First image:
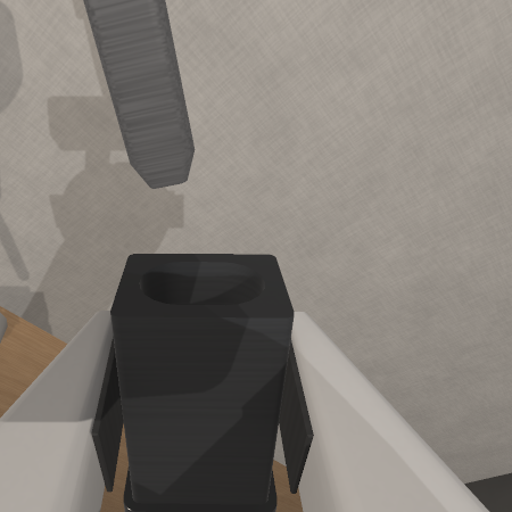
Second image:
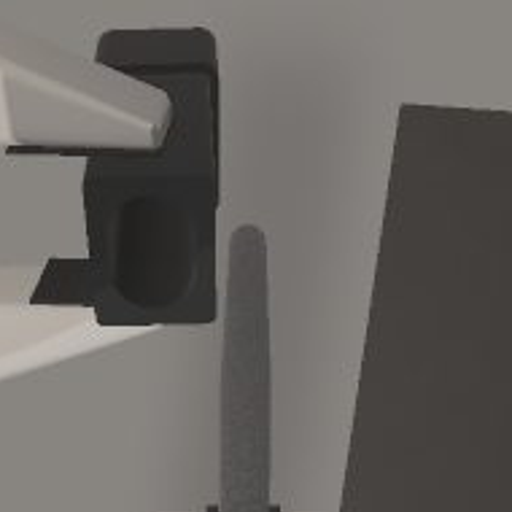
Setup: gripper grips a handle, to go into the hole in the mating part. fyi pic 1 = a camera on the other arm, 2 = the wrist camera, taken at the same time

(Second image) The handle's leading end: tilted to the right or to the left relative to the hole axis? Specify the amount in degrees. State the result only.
right, 3°
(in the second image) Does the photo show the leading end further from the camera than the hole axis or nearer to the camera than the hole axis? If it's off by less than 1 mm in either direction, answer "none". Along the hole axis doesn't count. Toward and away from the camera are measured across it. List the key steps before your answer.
The second image: leading end at (248, 253), hole at (152, 254)
The first image: leading end at (168, 183), hole at (201, 281)
Let g be the gap along the axis, d the offset away from the second image's camera, and s the offset to the right in the second image
s ≈ 12.0 mm
In the second image it looks -0.7 mm out along the axis: 0.48 g + 0.87 d - 0.08 s = -0.7
In the first image it looks 14.3 mm out along the axis: 0.87 g + 0.5 s = 14.3
Solving: g = 9.5 mm, d = -5.0 mm
=> nearer
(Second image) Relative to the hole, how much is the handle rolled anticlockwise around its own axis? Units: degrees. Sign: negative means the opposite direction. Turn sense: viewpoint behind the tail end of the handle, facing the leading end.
1
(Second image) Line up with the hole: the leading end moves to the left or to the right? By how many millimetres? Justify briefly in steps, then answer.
Leading end at (248, 253), hole at (152, 254)
Gap along the axis ≈ 9.6 mm
Pushed straight in, it lands at (244, 217)
Its miss has a component of 92.8 px to the right
Scale that way ≈ 7.73 px/mm
Offset = 92.8 / 7.73 = 12.0 mm
=> left, 12.0 mm
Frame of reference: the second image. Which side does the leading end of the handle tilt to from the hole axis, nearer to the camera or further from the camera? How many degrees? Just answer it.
further, 11°
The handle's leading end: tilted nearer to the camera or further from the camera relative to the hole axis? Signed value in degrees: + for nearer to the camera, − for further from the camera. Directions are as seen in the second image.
-11
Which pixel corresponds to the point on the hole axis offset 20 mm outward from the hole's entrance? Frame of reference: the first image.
(203, 123)
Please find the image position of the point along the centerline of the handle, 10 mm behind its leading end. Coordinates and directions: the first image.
(151, 112)
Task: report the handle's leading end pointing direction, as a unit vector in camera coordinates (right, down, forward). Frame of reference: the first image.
[0.20, 0.82, 0.54]
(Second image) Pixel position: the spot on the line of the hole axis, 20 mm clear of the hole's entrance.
(148, 338)
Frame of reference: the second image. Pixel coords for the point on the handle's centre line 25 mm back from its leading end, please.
(246, 330)
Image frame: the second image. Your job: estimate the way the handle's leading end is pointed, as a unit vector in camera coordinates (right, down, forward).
[0.06, -0.48, 0.88]
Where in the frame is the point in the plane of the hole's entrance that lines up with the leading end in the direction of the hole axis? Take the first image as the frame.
(170, 243)
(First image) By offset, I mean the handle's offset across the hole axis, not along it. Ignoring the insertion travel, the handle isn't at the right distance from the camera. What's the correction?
Bring it closer to the camera.
